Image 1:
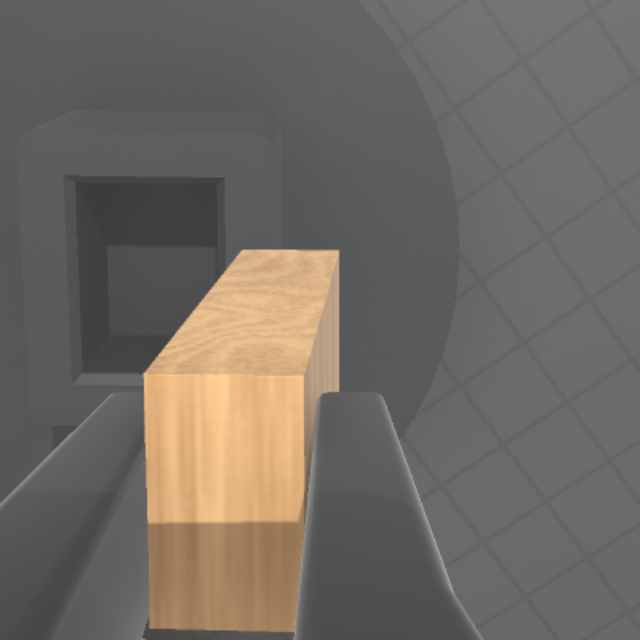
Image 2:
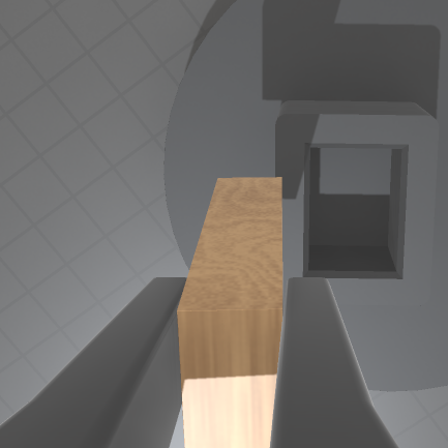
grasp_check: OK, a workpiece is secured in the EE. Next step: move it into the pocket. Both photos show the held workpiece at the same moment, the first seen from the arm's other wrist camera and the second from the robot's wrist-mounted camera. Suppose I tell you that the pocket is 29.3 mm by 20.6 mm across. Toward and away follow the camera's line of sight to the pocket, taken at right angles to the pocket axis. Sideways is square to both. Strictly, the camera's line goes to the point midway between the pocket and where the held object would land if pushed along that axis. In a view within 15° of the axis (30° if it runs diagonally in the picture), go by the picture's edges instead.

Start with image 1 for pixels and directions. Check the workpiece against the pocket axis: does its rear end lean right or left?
left

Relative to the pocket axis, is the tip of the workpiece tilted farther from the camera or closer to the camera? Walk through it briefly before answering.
If it were straight, the workpiece would be seen about 20° from end-on
It's seen about 17° from end-on
Its rear end leans 20 - 17 = 3° closer to the camera, so its tip points farther from the camera
Answer: farther

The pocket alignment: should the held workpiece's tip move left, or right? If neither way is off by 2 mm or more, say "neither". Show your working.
Tip at [291, 329], pocket at [146, 283]
Gap along the axis ≈ 15.5 mm
Pushed straight in, it lands at [297, 294]
Its miss has a component of 142.9 px right
Scale that way ≈ 6.82 px/mm
Offset = 142.9 / 6.82 = 21.0 mm
Answer: left
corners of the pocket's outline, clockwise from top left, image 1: [72, 184], [215, 186], [218, 378], [80, 376]
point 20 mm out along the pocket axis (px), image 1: [114, 329]
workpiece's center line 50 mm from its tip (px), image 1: [227, 498]
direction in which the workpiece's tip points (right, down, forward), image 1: [0.04, -0.12, 0.99]
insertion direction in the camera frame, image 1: [0.00, -0.19, 0.98]
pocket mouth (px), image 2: [354, 212]
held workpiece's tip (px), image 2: [251, 227]
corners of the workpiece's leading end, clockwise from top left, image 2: [217, 177], [281, 177], [282, 275], [221, 276]
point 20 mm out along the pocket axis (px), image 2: [362, 243]
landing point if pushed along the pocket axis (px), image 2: [257, 205]
